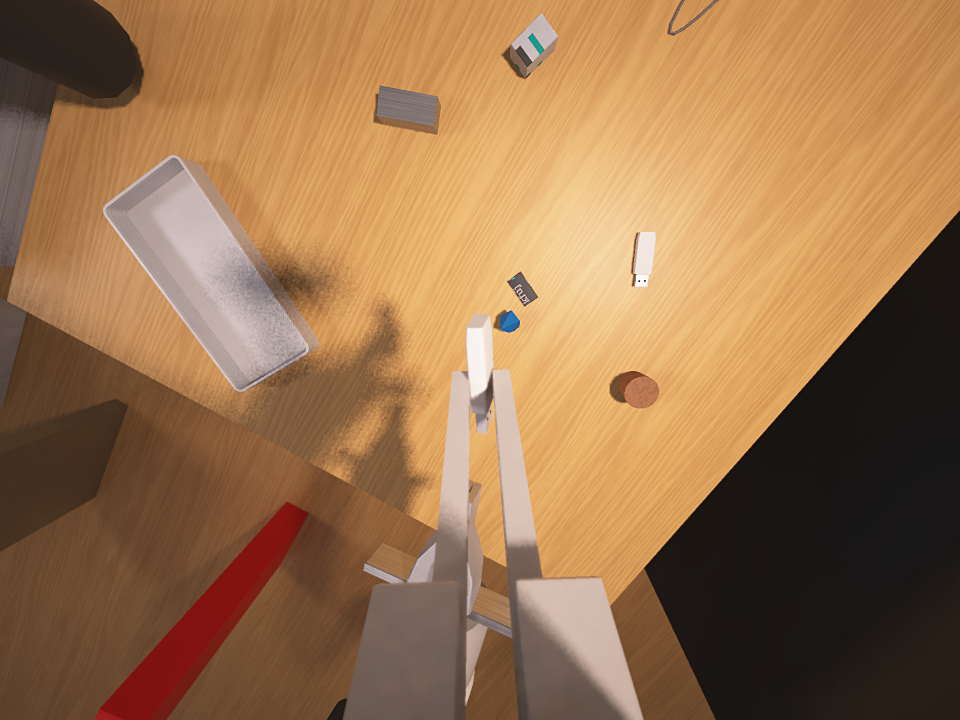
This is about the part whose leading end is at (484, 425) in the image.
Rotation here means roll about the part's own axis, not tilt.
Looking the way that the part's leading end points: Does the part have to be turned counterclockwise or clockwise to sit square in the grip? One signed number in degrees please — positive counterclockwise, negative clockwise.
+14
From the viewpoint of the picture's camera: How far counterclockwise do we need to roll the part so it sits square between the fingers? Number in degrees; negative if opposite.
+14
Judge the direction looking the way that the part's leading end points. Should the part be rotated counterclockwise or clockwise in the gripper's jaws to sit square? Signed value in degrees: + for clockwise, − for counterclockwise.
-14
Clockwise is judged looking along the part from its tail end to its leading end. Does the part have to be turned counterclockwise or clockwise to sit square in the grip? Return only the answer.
Counterclockwise
